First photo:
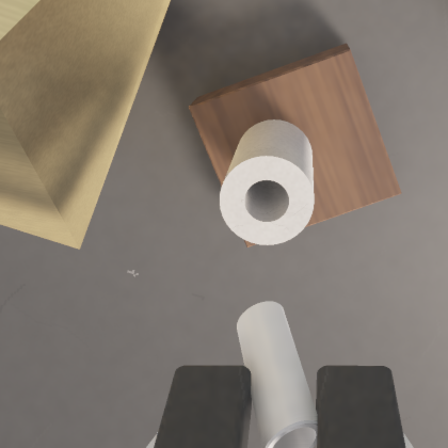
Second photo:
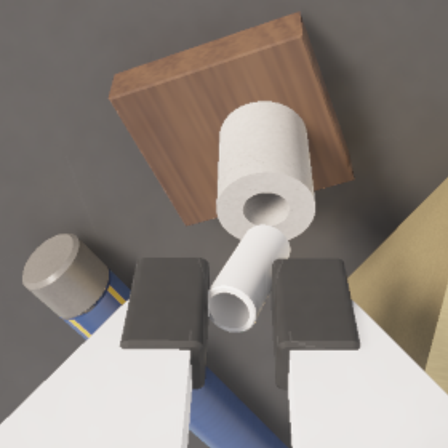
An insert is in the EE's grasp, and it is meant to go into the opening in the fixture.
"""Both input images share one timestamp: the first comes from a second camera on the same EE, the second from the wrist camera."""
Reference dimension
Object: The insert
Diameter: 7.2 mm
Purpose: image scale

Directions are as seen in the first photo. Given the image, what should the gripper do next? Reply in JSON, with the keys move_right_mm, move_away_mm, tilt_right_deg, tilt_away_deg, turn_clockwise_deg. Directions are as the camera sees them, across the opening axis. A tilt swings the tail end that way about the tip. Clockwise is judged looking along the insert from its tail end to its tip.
{"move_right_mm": -1.9, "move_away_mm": -9.2, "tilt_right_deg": -21, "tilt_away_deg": -11, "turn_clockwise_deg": 0}
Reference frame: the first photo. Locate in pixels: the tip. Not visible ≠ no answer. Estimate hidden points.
(260, 319)
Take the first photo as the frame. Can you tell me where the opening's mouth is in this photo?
(266, 201)
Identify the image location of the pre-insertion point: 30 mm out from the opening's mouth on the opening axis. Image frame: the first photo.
(245, 324)
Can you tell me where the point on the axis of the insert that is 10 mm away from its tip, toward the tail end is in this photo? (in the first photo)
(279, 389)
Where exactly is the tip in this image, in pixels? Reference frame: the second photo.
(266, 246)
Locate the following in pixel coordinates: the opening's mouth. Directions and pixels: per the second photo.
(266, 209)
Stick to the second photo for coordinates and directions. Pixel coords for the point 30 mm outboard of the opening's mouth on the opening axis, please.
(271, 352)
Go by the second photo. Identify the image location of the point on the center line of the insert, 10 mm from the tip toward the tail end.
(244, 283)
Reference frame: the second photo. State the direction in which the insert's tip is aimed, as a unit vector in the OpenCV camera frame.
[0.33, -0.43, 0.84]
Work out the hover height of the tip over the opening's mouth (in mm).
17.9
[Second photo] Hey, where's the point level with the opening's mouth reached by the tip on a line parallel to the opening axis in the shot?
(263, 169)
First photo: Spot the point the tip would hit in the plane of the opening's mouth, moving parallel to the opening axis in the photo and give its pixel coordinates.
(269, 248)
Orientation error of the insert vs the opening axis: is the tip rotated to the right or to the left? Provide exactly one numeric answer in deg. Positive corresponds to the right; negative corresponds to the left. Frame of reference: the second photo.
18.4
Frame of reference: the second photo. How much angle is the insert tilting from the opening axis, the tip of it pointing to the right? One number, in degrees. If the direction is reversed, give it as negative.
18.4
